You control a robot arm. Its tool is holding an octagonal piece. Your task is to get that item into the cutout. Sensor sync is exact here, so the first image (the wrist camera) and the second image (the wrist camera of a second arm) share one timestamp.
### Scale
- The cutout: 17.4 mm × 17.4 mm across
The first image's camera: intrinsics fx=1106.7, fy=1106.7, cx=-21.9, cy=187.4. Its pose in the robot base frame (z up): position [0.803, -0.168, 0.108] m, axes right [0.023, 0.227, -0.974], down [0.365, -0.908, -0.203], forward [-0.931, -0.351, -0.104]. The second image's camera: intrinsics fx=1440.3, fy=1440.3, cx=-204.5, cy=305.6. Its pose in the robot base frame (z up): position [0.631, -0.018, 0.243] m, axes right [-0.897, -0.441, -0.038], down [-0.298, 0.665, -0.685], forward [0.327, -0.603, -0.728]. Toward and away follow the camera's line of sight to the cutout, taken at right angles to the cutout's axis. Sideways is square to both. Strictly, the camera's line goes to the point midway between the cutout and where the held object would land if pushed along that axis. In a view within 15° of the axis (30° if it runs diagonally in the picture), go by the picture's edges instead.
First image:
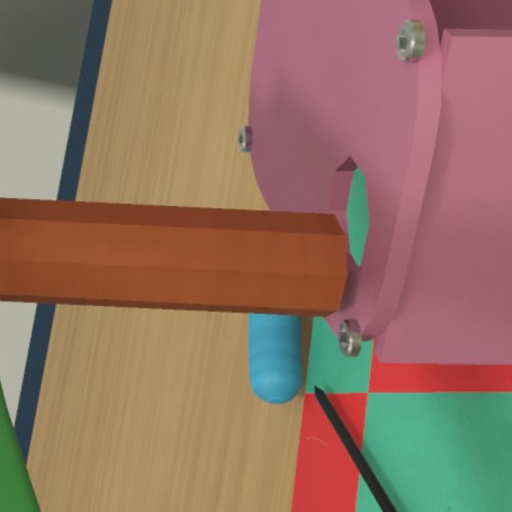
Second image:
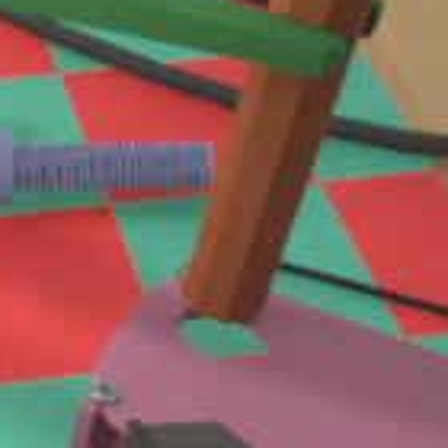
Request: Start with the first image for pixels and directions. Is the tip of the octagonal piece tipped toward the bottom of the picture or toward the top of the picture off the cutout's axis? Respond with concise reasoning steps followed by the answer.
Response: Tip at [329, 265]
30 mm back along its center line: [137, 256]
If it were straight, that would be at [137, 262]
The difference has a component of 6.5 px toward the top of the picture
At about 6.45 px/mm, that's 6.5 / 6.45 = 1.0 mm
Its back end leans asin(1.0 / 30) = 2° that way, so its tip points toward the bottom of the picture
So: down
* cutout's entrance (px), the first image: [347, 216]
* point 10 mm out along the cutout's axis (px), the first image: [283, 215]
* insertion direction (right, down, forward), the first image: [1.00, 0.02, 0.01]
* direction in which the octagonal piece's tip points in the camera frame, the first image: [1.00, 0.05, 0.00]
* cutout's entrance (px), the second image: [224, 333]
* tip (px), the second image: [222, 299]
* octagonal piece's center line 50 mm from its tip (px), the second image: [296, 74]
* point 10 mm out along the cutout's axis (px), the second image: [238, 291]
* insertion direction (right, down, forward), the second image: [-0.07, 0.80, 0.59]
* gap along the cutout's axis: 2.6 mm
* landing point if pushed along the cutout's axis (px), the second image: [219, 309]
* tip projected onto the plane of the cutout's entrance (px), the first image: [346, 266]
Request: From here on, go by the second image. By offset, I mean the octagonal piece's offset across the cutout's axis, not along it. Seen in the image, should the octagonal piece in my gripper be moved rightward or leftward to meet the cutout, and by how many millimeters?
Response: Rightward, 2.3 mm
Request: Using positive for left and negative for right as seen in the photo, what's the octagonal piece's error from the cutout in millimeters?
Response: +2.3 mm
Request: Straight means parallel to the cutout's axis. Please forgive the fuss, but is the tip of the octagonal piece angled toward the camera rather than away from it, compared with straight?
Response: No
